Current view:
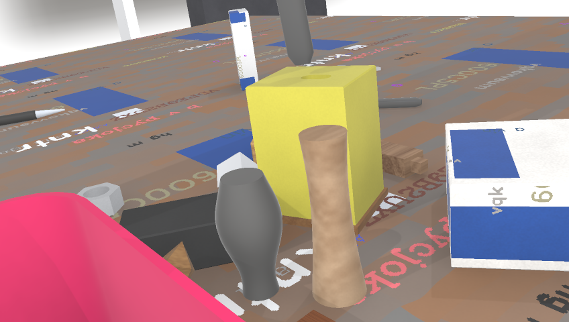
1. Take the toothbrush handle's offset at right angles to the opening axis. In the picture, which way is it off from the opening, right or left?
left
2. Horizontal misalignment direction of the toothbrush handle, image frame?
left
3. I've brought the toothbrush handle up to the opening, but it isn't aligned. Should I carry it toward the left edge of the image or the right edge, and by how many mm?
The right edge, 5 mm
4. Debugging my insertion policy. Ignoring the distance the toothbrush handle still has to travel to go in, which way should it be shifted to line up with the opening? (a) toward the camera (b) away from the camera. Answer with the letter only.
a
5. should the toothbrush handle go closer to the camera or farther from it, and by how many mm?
closer to the camera, 4 mm
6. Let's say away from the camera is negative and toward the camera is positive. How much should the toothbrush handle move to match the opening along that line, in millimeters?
+4 mm
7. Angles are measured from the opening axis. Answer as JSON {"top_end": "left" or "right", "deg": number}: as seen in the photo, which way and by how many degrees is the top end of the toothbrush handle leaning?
{"top_end": "left", "deg": 4.5}
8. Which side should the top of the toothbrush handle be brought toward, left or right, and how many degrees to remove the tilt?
Right, 4.5°
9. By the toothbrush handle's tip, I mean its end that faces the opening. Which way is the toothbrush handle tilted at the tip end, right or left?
Right
